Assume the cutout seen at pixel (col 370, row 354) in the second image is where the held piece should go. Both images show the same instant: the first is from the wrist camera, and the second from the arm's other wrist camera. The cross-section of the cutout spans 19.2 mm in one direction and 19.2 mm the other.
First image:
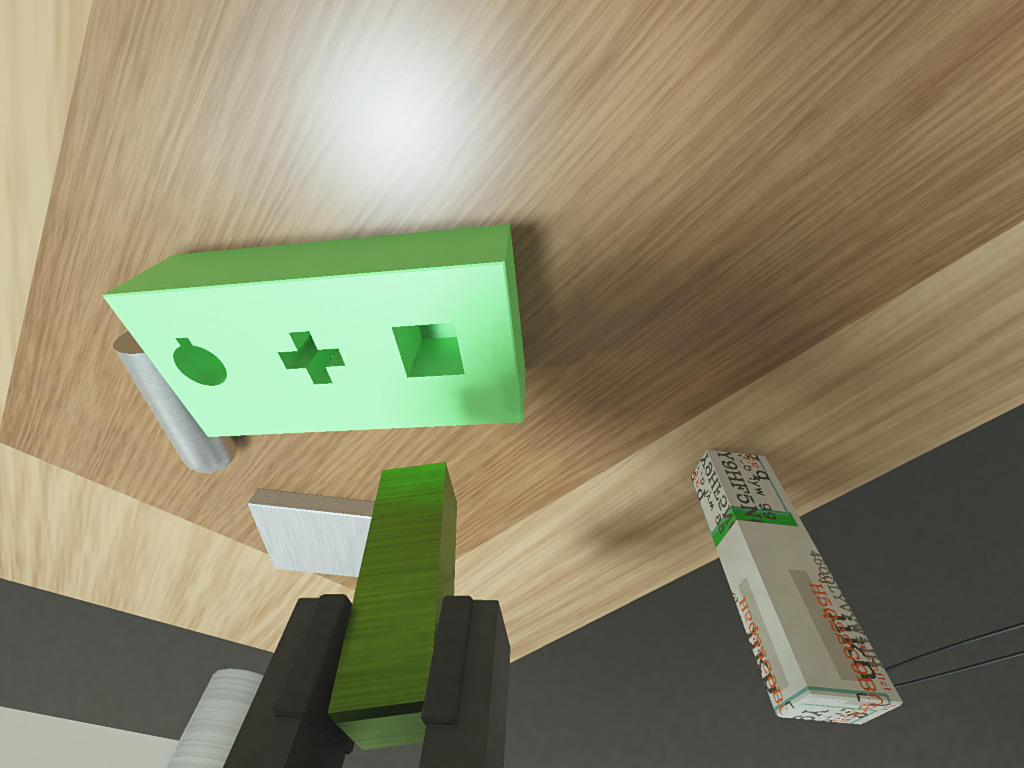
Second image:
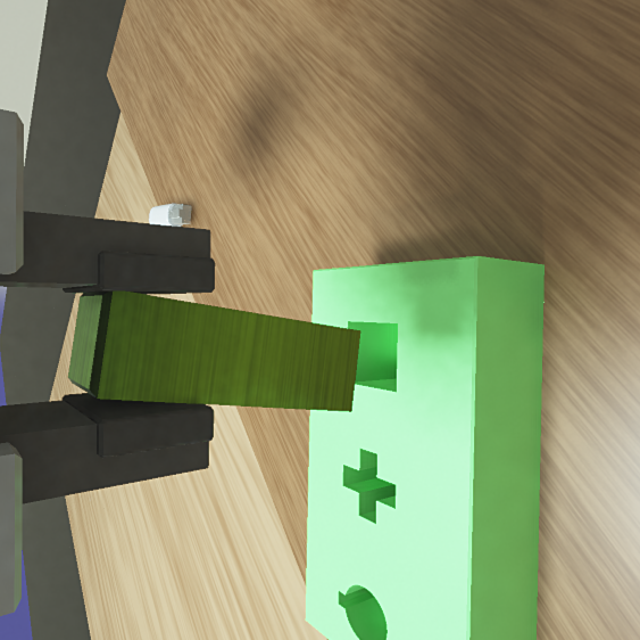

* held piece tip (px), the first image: x=421, y=483
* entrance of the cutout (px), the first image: x=429, y=351
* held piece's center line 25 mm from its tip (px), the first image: x=411, y=568
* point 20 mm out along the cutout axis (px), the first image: x=415, y=392
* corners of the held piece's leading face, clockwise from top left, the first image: x=388, y=469, x=442, y=462, x=452, y=497, x=402, y=504
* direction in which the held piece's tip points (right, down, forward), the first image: [-0.08, -0.59, 0.81]
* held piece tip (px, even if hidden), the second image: x=332, y=367
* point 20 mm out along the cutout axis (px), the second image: x=319, y=356
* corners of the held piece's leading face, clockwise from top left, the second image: x=314, y=333, x=360, y=336, x=352, y=405, x=307, y=394
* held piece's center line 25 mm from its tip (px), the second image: x=237, y=356
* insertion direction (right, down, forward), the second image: [0.85, 0.02, 0.52]
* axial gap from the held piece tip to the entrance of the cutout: 34.9 mm
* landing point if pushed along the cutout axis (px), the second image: x=432, y=361
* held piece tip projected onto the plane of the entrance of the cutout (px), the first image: x=443, y=401
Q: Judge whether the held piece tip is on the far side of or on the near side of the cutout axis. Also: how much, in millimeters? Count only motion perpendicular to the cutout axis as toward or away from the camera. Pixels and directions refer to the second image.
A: 20.4 mm to the near side
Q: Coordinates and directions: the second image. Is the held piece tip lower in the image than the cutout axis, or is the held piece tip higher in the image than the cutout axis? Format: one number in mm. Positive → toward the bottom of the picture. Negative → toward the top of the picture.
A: 2.6
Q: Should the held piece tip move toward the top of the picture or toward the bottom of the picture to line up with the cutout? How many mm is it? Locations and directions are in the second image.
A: 2.6 mm up
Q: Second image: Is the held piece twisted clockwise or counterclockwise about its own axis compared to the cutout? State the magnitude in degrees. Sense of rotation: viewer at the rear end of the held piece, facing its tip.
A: 0 degrees
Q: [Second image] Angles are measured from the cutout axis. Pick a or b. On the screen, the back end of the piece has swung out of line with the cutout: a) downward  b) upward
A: b
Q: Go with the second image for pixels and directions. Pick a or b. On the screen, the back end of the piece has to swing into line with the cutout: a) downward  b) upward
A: a
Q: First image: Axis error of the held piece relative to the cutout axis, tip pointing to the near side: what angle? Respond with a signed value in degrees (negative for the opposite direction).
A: -4
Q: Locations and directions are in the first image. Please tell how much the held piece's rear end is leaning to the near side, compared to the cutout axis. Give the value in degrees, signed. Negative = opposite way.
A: 4
